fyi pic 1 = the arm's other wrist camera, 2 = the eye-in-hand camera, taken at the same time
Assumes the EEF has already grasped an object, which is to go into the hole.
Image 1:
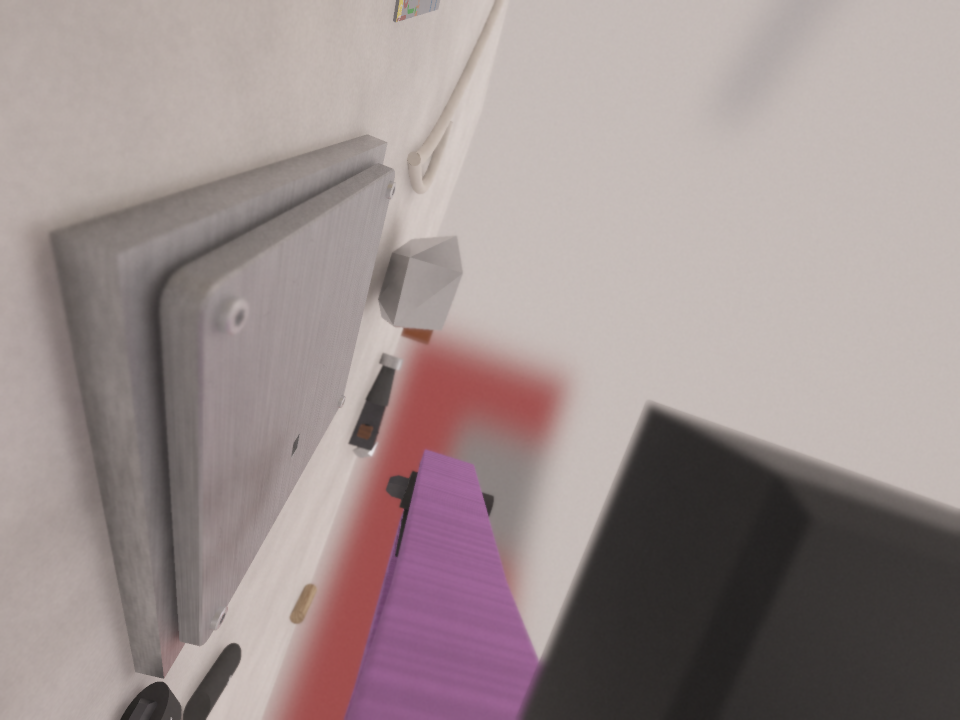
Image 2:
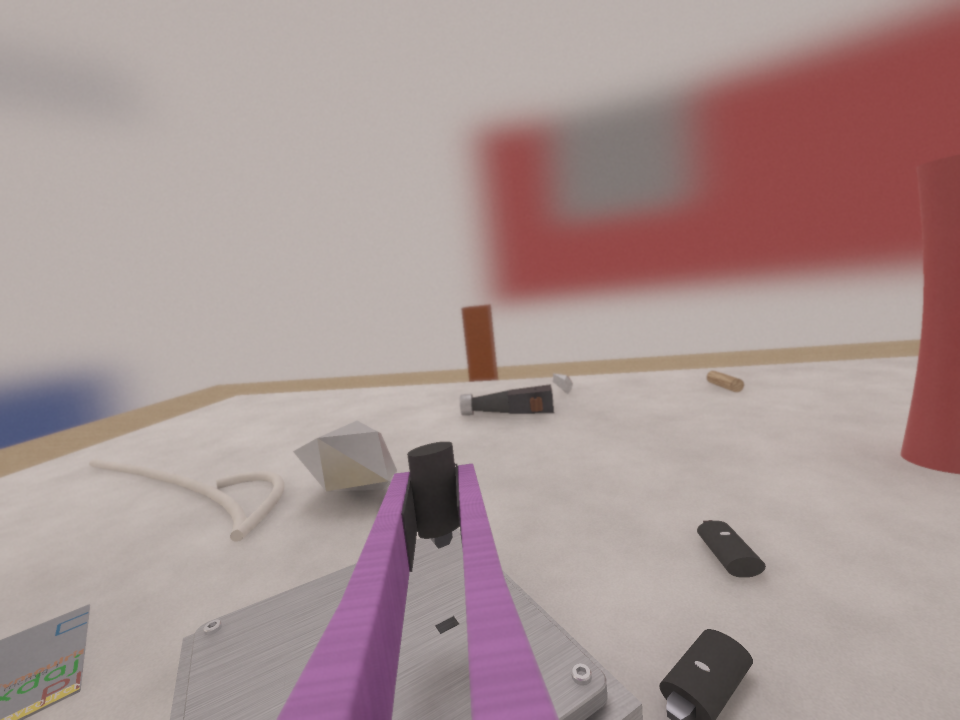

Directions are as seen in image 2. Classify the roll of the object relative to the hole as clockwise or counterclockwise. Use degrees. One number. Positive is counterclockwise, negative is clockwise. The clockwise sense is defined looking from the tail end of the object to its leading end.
0

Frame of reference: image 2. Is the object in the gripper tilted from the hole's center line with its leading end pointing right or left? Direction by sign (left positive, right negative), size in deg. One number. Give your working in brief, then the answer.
Leading end at [442, 545]
20 mm back along its center line: [434, 480]
If it were straight, that would be at [434, 480]
The difference has a component of 0.1 px right
At about 3.56 px/mm, that's 0.1 / 3.56 = 0.0 mm
Its tail end leans asin(0.0 / 20) = 0° that way
Answer: 0

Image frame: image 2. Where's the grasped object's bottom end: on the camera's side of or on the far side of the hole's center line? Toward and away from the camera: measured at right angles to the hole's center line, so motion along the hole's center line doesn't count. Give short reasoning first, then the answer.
Image 2: leading end at [442, 545], hole at [447, 624]
Image 1: leading end at [387, 483], hole at [295, 445]
Let g be the gap along the axis, d the offset away from image 2's camera, and s the offset to the right in image 2
s ≈ 1.6 mm
In image 2 it looks 19.7 mm out along the axis: 0.77 g + 0.64 d = 19.7
In image 1 it looks 26.8 mm out along the axis: 0.98 g + 0.17 d + 0.1 s = 26.8
Solving: g = 27.6 mm, d = -2.4 mm
Answer: Camera's side

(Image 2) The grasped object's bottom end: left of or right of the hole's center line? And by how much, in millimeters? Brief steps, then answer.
Leading end at [442, 545], hole at [447, 624]
Gap along the axis ≈ 27.5 mm
Pushed straight in, it lands at [453, 628]
Its miss has a component of 5.4 px right
Scale that way ≈ 3.35 px/mm
Offset = 5.4 / 3.35 = 1.6 mm
Answer: Right, 1.6 mm

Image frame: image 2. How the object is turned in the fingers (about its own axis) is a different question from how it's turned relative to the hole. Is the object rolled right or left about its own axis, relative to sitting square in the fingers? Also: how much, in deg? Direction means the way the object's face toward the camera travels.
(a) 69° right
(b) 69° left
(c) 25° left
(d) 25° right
d

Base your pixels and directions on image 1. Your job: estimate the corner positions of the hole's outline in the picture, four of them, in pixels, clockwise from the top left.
[300, 432], [297, 448], [291, 458], [293, 442]

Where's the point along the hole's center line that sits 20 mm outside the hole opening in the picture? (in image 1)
[365, 466]

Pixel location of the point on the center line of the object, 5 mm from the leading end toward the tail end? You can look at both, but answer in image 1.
[404, 488]

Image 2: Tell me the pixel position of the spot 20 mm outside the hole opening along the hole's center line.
[439, 565]

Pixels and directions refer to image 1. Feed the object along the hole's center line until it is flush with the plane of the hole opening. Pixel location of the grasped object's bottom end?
[291, 454]

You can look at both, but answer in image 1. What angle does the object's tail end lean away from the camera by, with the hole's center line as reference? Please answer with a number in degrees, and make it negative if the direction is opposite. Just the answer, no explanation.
0
